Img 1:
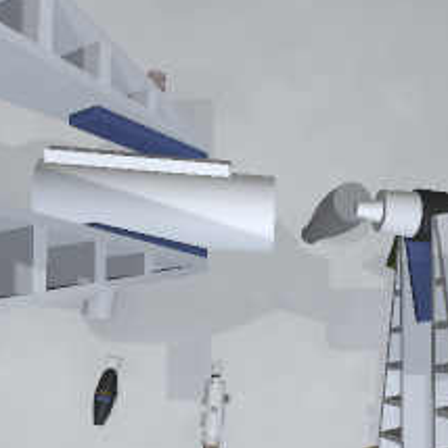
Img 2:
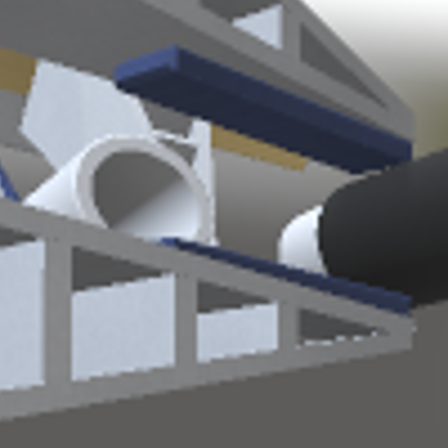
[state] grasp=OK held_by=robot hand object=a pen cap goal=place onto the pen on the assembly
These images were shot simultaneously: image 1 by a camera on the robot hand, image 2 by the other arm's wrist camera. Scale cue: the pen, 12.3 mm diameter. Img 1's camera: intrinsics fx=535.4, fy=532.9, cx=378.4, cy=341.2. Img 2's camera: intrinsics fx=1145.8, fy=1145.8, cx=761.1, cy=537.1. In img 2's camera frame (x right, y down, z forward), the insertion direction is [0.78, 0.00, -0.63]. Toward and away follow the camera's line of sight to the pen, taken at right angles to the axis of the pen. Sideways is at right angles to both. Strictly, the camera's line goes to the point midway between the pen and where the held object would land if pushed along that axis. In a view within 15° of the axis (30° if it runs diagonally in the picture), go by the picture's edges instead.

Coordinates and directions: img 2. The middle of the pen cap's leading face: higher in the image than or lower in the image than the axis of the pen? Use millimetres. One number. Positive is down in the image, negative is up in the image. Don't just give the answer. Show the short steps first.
Leading end at (147, 201), pen at (295, 270)
Gap along the axis ≈ 23.3 mm
Pushed straight on, it lands at (238, 163)
Its miss has a component of 120.9 px up in the image
Scale that way ≈ 9.39 px/mm
Offset = 120.9 / 9.39 = 12.9 mm
Final answer: -12.9

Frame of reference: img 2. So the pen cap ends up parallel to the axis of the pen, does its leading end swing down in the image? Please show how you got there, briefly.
Leading end at (147, 201)
10 mm back along its center line: (113, 225)
If it were straight, that would be at (113, 215)
The difference has a component of 9.8 px down in the image
At about 8.43 px/mm, that's 9.8 / 8.43 = 1.2 mm
Its tail end leans asin(1.2 / 10) = 7° that way, so its leading end points up in the image
Final answer: yes

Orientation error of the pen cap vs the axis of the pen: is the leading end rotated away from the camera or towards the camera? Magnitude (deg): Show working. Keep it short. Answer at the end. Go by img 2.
Leading end at (147, 201)
10 mm back along its center line: (113, 225)
If it were straight, that would be at (113, 215)
The difference has a component of 5.0 px towards the camera
At about 7.45 px/mm, that's 5.0 / 7.45 = 0.7 mm
Its tail end leans asin(0.7 / 10) = 4° that way, so its leading end points away from the camera
Final answer: 4 degrees away
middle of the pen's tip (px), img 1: (355, 208)
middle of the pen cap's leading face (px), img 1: (273, 215)
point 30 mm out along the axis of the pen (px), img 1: (238, 195)
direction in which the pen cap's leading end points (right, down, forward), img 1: [0.97, 0.01, 0.23]
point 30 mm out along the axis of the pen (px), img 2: (178, 304)
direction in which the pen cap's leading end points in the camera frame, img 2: [0.77, -0.14, -0.62]
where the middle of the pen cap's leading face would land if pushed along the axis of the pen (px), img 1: (369, 225)
